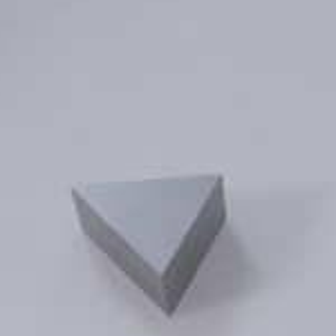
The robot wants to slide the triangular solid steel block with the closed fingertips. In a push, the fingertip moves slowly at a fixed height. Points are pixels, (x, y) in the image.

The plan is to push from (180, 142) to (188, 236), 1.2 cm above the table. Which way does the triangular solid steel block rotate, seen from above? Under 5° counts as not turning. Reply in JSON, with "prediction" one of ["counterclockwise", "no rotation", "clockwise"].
{"prediction": "clockwise"}

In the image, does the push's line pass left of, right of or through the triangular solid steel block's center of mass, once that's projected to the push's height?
Right of it

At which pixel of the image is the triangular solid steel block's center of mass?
(155, 233)

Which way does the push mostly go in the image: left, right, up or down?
down
